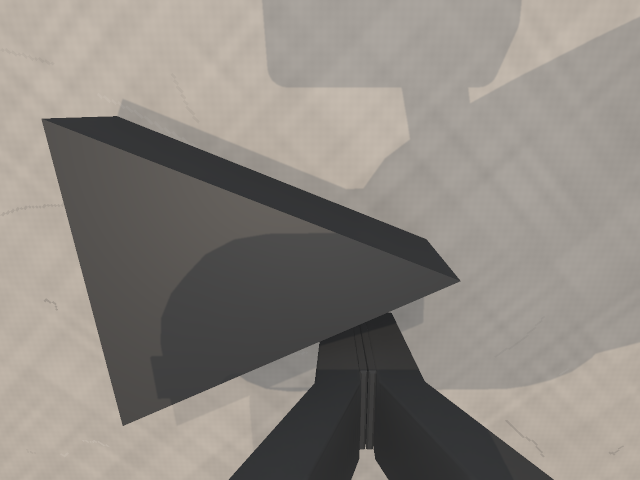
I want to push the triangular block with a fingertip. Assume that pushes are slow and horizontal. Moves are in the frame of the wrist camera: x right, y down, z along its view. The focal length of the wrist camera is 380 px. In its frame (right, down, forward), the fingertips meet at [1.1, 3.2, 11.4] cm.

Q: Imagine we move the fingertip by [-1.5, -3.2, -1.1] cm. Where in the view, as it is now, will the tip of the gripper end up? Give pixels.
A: [304, 238]

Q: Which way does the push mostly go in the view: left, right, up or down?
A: up

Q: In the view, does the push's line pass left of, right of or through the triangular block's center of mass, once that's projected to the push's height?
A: Right of it

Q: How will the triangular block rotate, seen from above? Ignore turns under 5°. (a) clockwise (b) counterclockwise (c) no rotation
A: b

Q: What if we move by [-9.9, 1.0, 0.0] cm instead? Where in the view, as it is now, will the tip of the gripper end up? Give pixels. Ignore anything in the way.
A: [26, 380]

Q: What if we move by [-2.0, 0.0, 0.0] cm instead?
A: [290, 347]

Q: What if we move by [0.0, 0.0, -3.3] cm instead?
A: [371, 390]

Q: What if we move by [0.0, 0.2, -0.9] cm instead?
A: [359, 363]
